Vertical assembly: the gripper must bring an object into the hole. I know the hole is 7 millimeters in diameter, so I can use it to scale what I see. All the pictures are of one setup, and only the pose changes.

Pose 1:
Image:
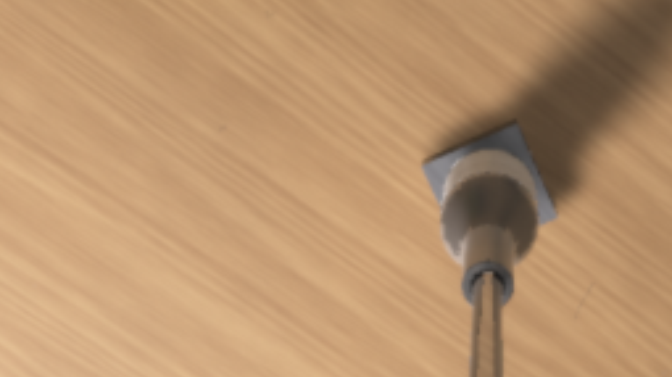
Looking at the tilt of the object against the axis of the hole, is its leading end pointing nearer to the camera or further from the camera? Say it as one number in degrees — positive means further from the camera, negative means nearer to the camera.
0
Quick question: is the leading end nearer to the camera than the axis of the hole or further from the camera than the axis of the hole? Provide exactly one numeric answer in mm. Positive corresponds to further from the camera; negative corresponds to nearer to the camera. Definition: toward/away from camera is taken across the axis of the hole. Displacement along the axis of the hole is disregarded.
0.0
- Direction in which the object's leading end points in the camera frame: [0.02, -0.30, 0.96]

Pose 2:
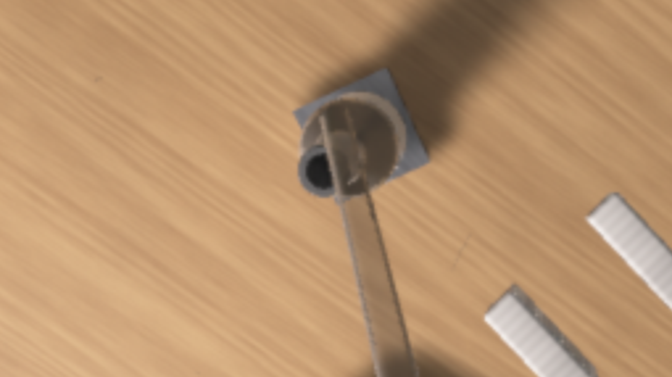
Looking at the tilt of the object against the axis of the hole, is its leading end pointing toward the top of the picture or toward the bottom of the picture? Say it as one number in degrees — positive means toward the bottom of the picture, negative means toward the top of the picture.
-19
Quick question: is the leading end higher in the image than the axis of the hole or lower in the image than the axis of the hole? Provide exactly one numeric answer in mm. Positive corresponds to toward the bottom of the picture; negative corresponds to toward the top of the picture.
-11.0
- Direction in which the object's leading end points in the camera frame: [-0.17, -0.50, 0.85]
